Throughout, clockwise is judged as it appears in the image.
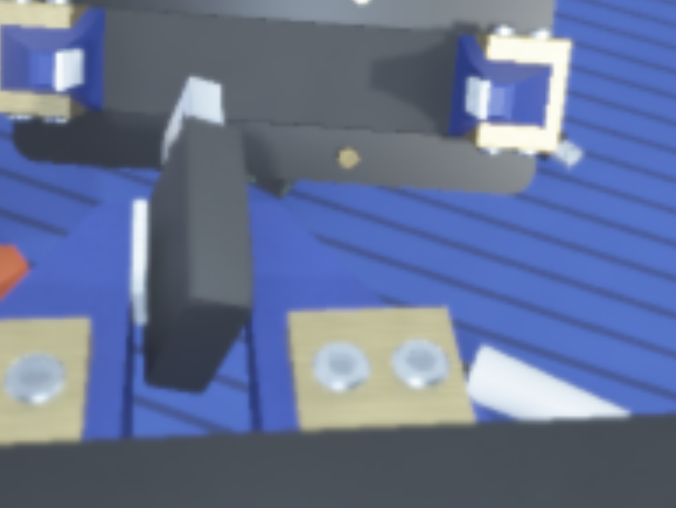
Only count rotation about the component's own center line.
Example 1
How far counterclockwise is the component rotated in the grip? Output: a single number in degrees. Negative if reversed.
-20
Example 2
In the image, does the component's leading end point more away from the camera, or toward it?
away
